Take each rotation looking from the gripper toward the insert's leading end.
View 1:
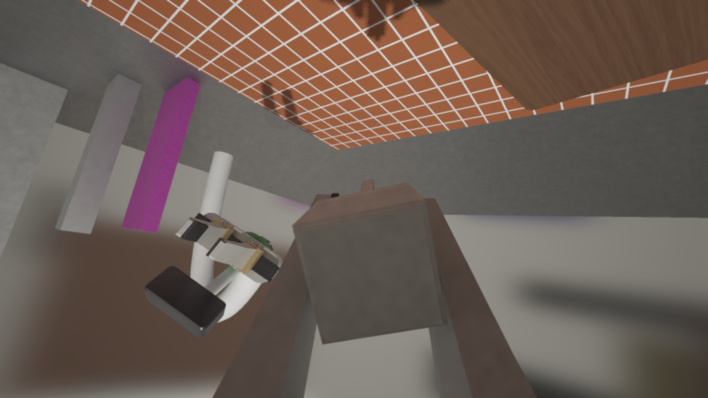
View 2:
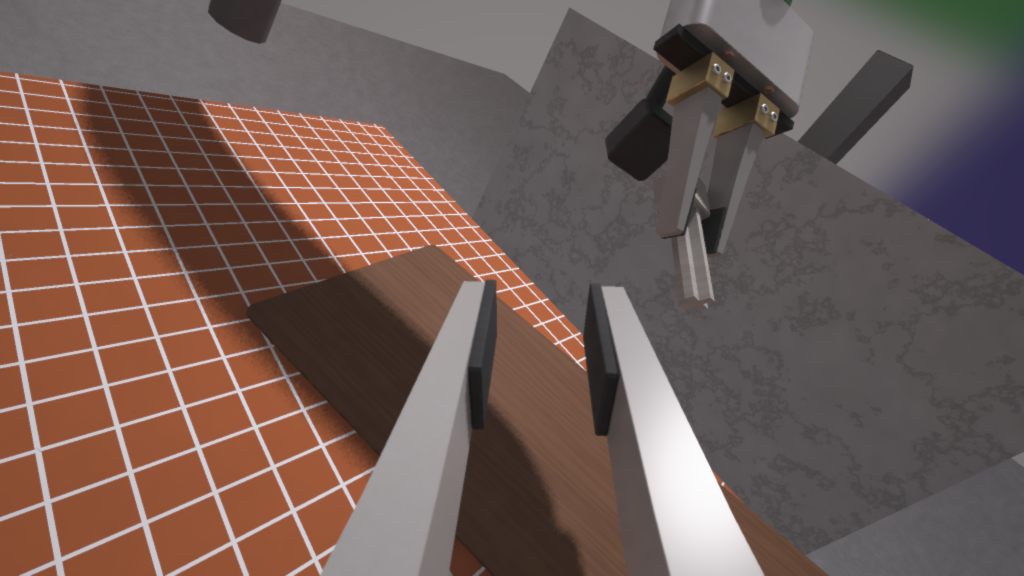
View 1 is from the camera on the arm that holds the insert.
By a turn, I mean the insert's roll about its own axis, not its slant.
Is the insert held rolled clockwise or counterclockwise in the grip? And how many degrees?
counterclockwise, 14°
